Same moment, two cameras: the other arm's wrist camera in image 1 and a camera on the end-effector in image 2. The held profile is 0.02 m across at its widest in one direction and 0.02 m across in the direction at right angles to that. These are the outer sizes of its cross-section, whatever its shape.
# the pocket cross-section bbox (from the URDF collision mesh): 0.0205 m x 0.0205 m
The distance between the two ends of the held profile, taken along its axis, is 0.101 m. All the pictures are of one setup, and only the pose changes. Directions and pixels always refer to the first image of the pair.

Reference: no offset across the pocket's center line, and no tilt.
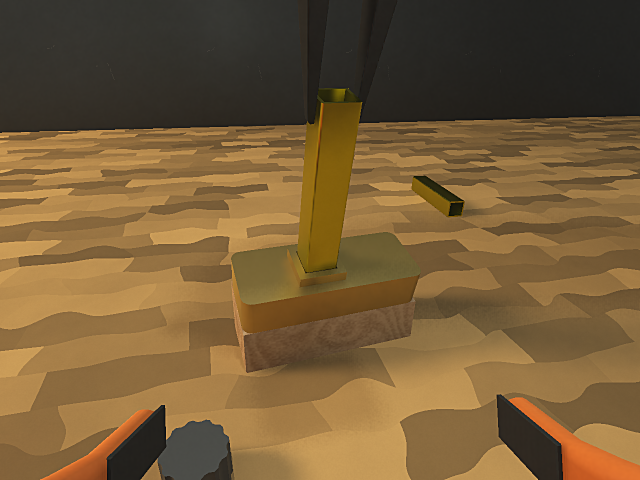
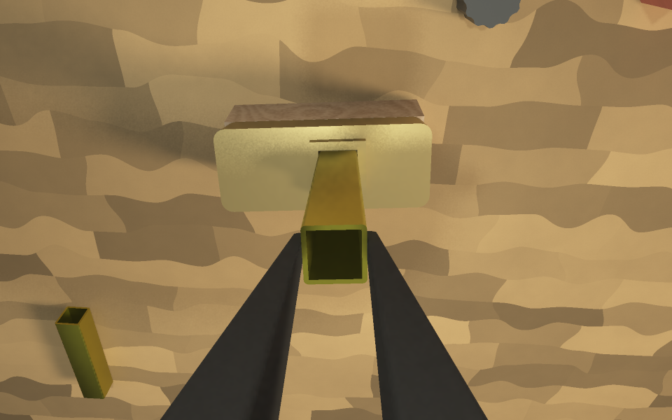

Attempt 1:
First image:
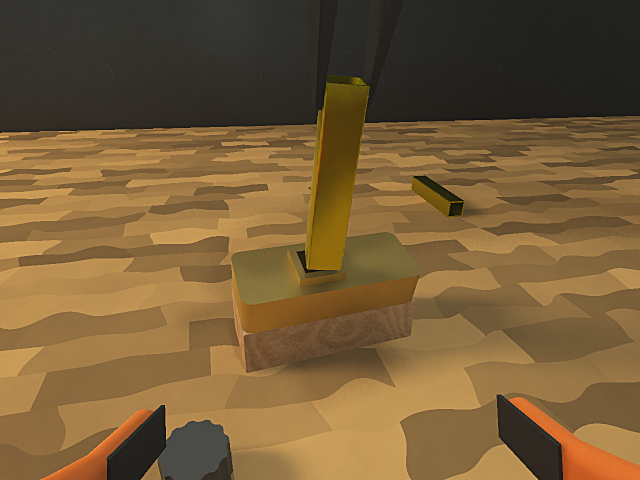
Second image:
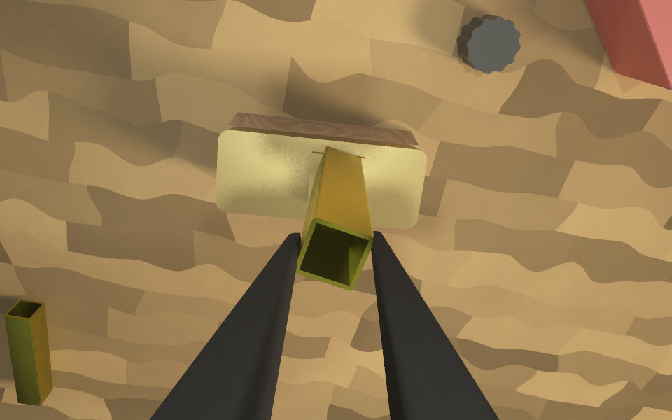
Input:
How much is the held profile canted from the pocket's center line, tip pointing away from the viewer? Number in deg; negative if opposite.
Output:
-6
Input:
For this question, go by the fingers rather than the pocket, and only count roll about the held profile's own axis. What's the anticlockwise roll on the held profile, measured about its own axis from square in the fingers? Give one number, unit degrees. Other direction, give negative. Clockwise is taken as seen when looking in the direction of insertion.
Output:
-22
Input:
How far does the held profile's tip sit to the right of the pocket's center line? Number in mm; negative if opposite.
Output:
+3.6
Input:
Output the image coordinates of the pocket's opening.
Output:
[316, 259]
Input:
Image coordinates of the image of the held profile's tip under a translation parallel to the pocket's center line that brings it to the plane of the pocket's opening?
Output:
[321, 268]

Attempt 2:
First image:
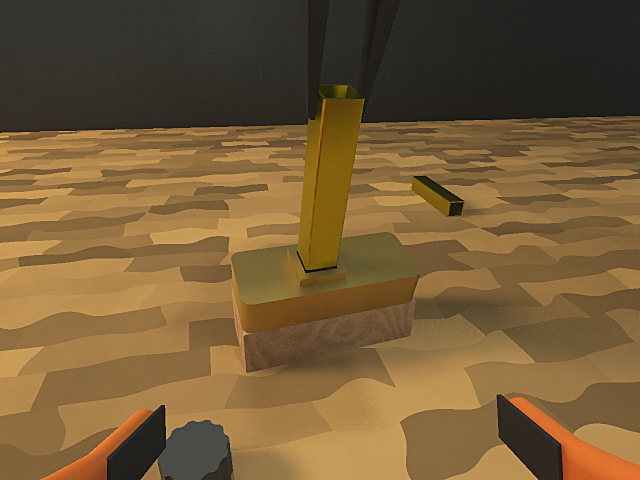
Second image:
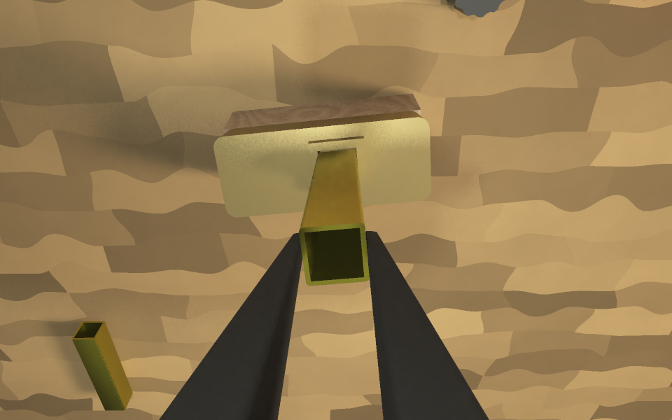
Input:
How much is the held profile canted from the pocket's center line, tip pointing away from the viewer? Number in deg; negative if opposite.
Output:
0
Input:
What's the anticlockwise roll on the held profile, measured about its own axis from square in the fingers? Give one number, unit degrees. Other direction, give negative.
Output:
+4
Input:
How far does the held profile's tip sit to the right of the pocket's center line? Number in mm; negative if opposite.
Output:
+0.1
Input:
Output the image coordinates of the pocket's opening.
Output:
[316, 259]
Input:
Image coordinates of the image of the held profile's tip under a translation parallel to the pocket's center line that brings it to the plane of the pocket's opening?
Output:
[316, 259]

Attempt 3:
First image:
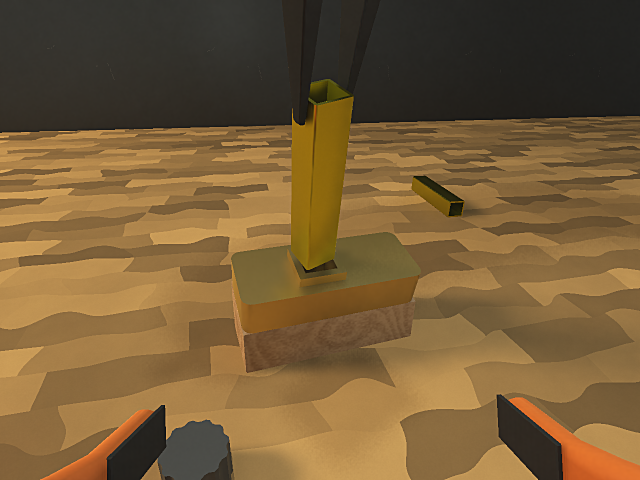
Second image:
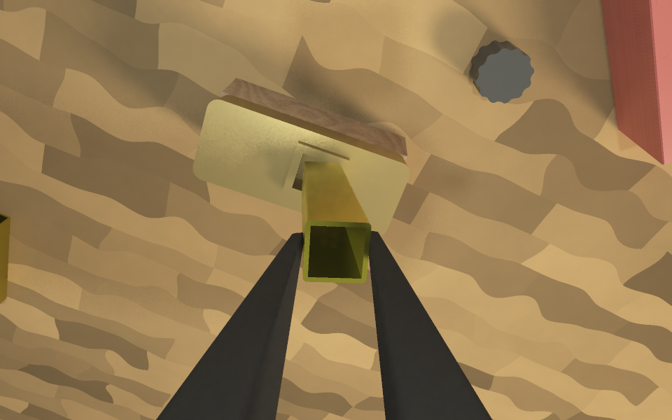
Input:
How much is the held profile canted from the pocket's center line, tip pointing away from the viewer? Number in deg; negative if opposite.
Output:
+7
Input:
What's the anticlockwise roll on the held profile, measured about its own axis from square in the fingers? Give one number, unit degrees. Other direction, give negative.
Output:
-6
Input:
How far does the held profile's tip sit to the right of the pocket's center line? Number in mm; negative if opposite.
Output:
-2.9
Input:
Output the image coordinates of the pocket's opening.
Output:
[316, 259]
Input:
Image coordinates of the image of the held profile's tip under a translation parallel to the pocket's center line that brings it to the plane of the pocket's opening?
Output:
[311, 261]

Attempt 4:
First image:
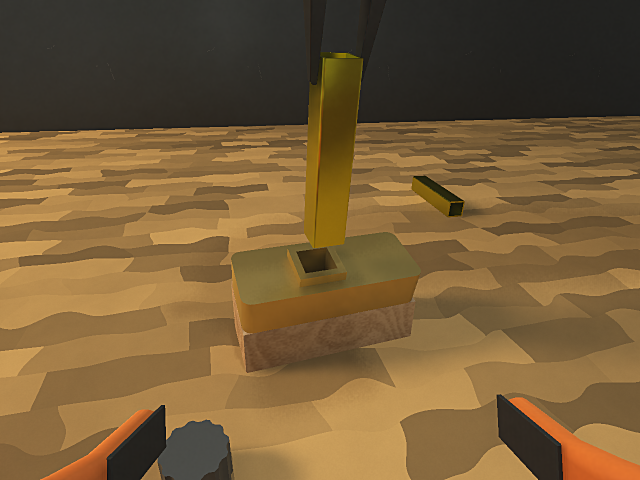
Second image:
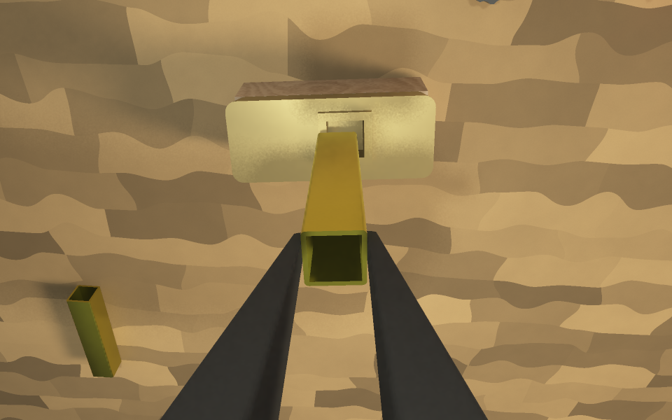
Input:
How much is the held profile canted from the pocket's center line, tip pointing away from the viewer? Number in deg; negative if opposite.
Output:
-6
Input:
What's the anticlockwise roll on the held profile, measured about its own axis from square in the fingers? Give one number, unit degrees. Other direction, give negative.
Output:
0
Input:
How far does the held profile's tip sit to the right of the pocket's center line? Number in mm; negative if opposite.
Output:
+2.8
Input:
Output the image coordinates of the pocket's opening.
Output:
[316, 259]
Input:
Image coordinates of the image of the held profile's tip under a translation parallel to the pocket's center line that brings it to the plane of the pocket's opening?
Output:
[321, 255]

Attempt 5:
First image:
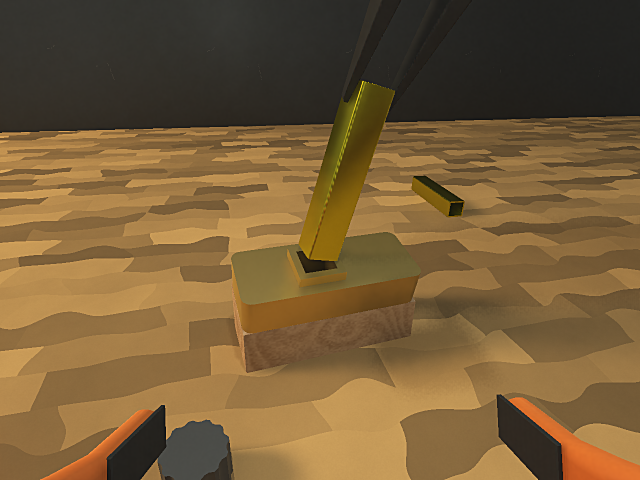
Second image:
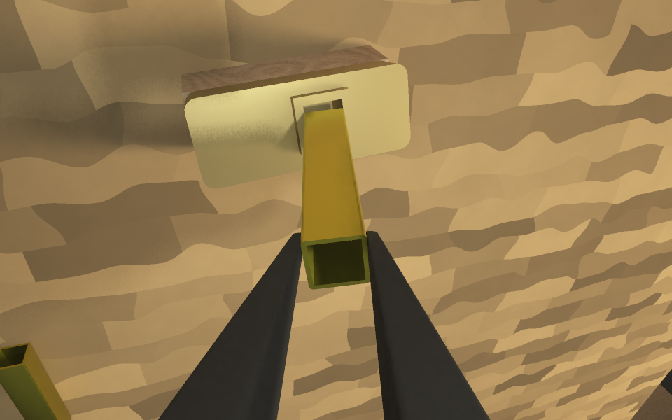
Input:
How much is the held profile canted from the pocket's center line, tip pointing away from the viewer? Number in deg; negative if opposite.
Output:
-15
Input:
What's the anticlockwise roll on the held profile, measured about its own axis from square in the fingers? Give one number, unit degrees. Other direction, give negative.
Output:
+4
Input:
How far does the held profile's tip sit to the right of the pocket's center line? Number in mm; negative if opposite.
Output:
+0.1
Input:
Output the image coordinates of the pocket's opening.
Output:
[316, 259]
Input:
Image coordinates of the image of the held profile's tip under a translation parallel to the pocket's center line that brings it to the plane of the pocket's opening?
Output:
[317, 257]
